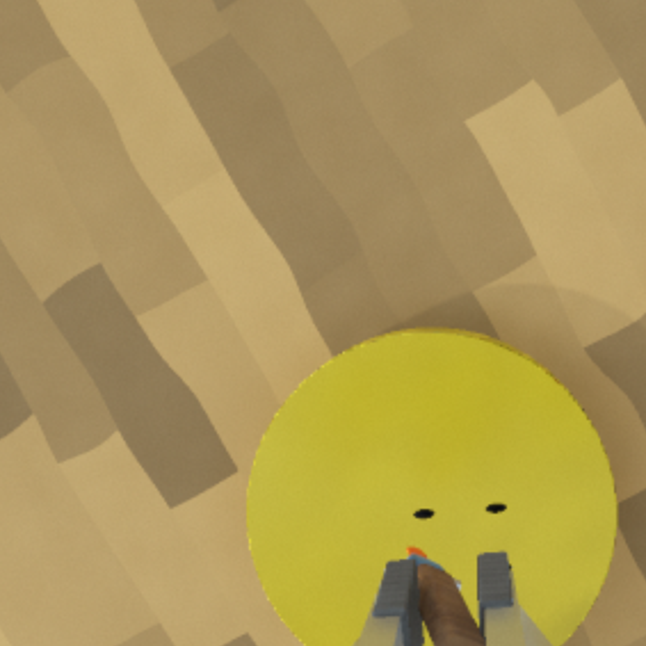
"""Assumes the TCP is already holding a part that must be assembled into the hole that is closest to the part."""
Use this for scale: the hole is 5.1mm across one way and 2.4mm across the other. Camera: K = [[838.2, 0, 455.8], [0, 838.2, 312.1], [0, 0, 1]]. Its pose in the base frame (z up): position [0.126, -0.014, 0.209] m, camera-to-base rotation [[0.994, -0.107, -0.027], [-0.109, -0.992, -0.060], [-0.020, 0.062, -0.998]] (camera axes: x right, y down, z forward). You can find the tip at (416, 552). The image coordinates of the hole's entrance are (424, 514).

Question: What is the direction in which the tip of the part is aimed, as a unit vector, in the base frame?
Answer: [-0.19, -0.09, -0.98]
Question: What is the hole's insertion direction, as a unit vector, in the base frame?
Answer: [0.00, 0.00, -1.00]
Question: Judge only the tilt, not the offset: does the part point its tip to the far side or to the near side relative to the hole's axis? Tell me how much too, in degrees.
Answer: far side, 8 degrees
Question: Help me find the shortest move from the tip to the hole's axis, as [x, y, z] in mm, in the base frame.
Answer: [0.1, -0.2, 0.0]
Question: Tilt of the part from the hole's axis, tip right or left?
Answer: left
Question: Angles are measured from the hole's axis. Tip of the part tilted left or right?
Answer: Left
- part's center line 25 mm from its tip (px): (432, 585)
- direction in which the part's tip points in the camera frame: [-0.16, 0.04, 0.99]
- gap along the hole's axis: 26.6 mm
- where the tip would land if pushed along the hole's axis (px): (423, 513)
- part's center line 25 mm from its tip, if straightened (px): (406, 601)
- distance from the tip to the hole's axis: 0.2 mm
